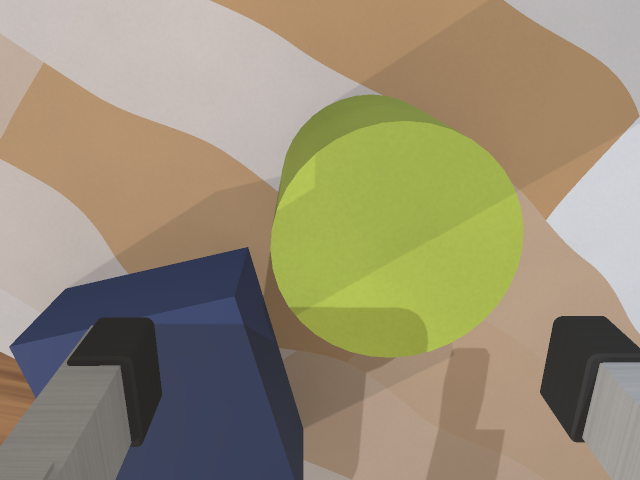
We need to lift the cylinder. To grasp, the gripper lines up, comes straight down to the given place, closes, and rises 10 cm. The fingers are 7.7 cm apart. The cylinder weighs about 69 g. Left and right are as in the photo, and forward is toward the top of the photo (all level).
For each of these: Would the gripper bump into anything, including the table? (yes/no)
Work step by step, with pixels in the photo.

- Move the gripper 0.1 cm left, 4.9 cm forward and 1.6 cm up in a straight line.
Path of the gripper's tip: [354, 357] to [367, 116]
Height above the table: 4.6 cm to 6.1 cm
Nothing is in the way.
Answer: no
